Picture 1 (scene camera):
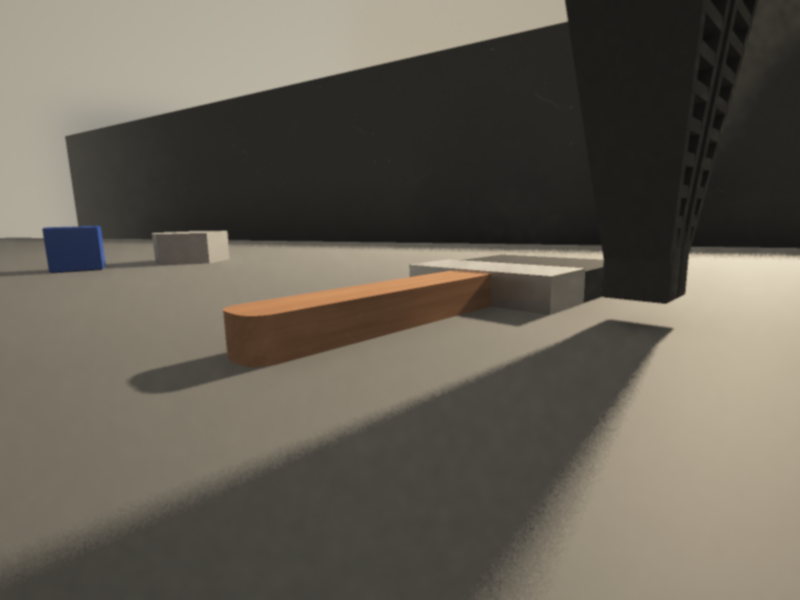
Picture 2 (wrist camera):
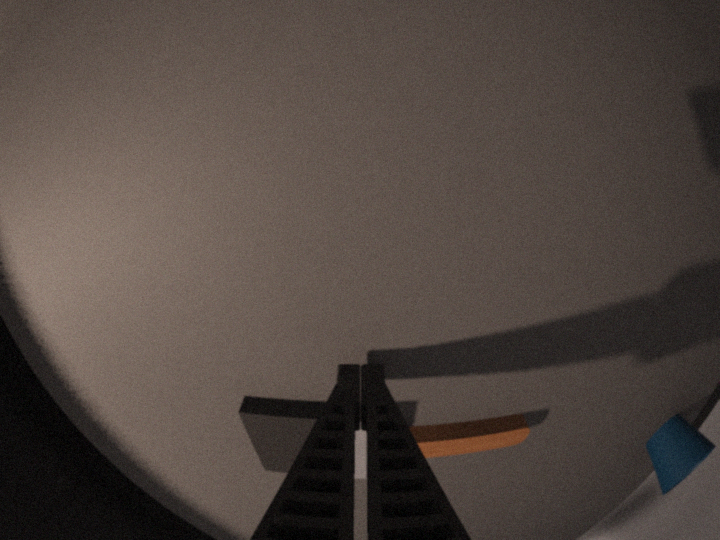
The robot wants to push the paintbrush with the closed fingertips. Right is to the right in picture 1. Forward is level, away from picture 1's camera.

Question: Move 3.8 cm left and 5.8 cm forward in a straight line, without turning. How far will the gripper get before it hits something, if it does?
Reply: About 1.6 cm
